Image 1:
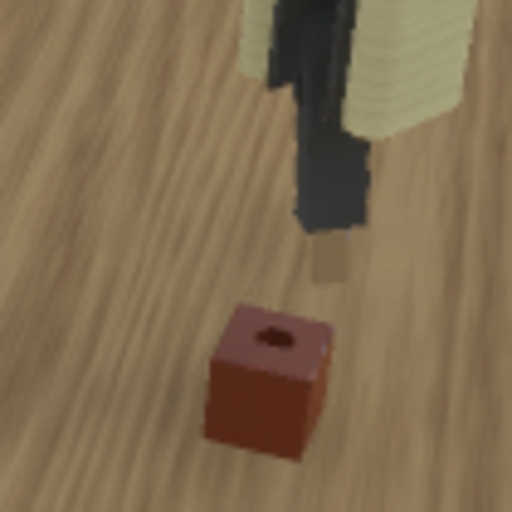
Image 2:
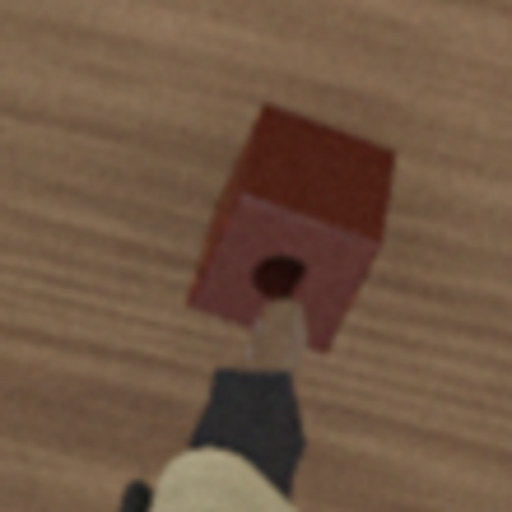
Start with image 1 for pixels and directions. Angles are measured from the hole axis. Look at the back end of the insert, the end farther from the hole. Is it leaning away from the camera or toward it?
Away
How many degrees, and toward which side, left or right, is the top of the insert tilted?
6.2 degrees, left
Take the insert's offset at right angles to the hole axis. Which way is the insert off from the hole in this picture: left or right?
right
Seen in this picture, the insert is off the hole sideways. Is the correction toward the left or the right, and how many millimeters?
Toward the left, 5.5 mm
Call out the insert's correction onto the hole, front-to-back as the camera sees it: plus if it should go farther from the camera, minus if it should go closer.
+1.0 mm
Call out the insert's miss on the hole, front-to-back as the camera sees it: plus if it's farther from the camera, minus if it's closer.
-1.0 mm
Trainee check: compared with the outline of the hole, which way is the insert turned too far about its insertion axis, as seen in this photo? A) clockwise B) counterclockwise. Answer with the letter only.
B
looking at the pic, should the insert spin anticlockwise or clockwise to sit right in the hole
clockwise
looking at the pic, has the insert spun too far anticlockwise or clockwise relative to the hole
anticlockwise
